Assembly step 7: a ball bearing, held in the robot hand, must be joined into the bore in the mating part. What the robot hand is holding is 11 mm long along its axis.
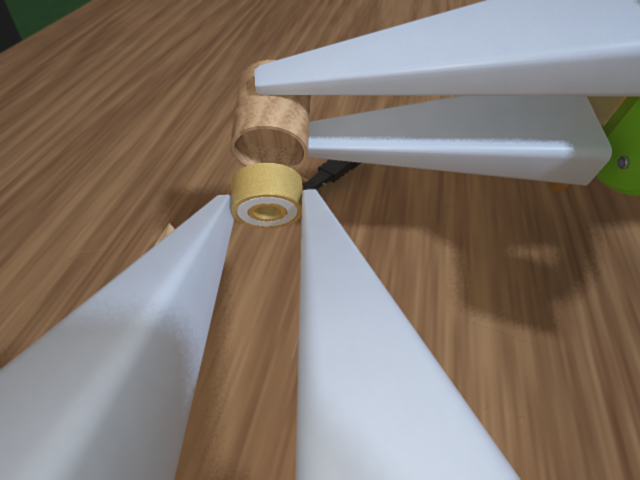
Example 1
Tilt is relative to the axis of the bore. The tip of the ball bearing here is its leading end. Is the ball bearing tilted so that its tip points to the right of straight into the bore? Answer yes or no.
no
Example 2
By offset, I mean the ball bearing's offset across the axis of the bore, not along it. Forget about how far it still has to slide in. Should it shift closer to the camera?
Yes
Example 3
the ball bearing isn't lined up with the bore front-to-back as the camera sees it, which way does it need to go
forward, toward the camera
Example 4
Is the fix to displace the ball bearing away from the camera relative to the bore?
No
